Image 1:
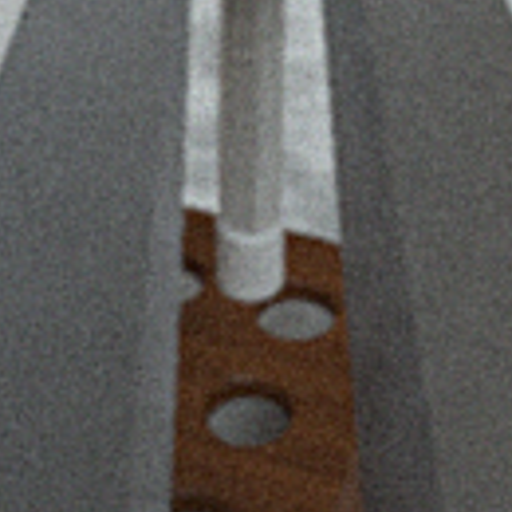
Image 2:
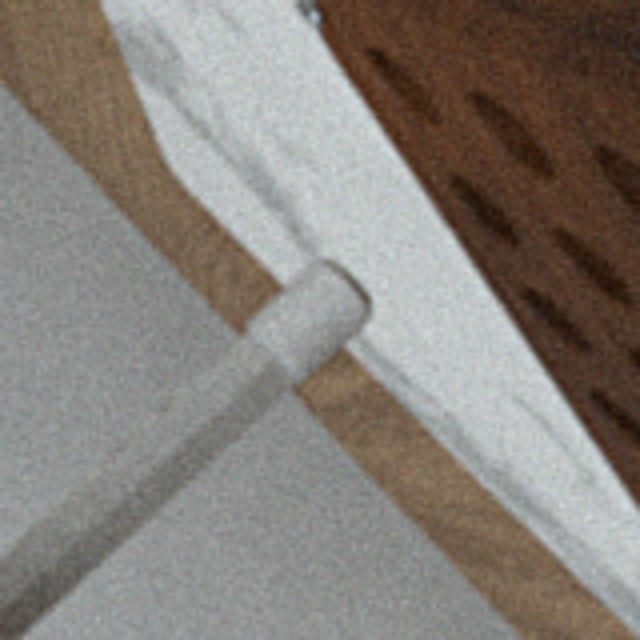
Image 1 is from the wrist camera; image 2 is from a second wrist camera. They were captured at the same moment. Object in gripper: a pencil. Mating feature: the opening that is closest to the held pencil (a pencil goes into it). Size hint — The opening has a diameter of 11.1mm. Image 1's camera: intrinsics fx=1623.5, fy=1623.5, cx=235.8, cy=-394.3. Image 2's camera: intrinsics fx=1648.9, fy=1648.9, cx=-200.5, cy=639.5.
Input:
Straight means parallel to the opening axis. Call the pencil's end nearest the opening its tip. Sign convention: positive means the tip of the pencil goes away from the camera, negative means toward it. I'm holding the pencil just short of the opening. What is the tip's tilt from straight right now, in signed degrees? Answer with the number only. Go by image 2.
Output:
3

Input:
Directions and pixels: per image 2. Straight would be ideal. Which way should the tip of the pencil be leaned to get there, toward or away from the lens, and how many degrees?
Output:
Toward the lens, 3°

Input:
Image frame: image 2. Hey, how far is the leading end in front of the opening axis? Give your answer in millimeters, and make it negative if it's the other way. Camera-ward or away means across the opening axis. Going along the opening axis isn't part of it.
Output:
+0.6

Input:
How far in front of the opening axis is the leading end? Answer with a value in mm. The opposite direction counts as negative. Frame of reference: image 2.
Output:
+0.6
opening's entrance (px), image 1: x=249, y=409
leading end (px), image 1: x=249, y=282
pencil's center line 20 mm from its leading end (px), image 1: x=250, y=150
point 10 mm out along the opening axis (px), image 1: x=249, y=344
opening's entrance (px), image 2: x=509, y=137
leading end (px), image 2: x=350, y=283
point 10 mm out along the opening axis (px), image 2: x=427, y=211
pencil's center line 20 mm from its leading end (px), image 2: x=198, y=423
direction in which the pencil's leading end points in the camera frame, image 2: [0.72, -0.68, -0.16]
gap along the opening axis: 19.9 mm
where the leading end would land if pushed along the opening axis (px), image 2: x=512, y=137
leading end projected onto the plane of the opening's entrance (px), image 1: x=249, y=413
